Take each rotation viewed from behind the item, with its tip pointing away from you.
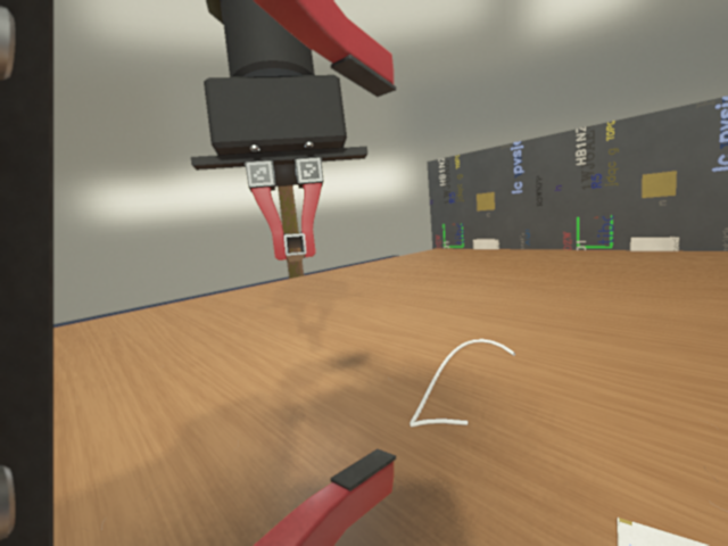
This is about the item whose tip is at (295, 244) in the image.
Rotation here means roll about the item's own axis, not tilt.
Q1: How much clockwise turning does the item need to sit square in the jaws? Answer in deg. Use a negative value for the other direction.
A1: 1
